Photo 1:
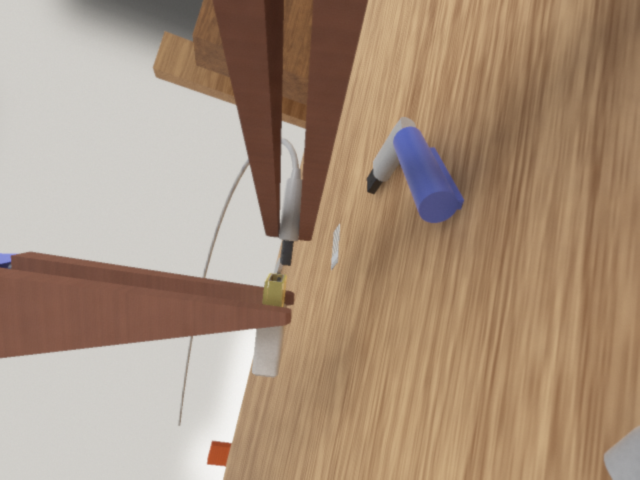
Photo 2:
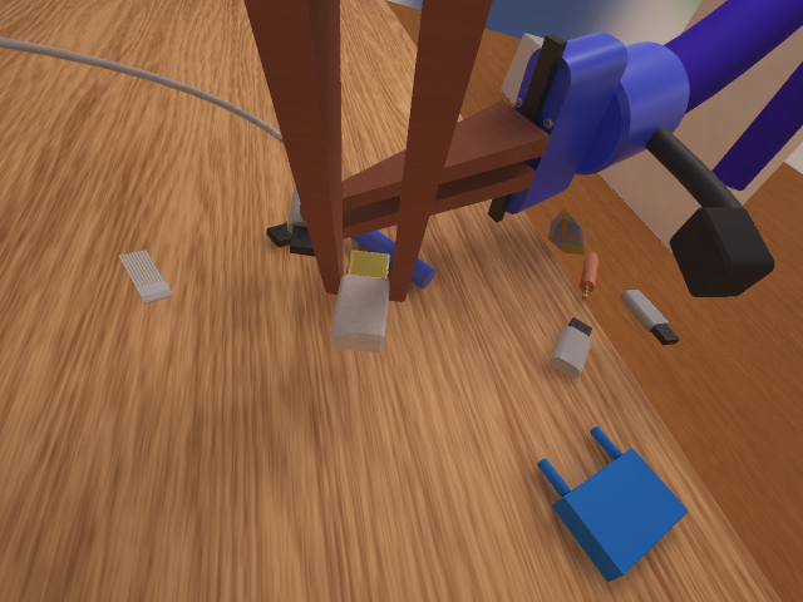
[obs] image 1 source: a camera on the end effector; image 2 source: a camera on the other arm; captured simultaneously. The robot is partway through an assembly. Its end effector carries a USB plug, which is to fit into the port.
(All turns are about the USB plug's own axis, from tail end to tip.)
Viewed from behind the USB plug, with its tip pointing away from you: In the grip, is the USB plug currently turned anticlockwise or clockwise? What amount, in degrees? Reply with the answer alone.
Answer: 9° anticlockwise
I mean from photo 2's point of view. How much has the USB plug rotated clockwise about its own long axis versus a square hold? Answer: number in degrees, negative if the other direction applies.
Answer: 9
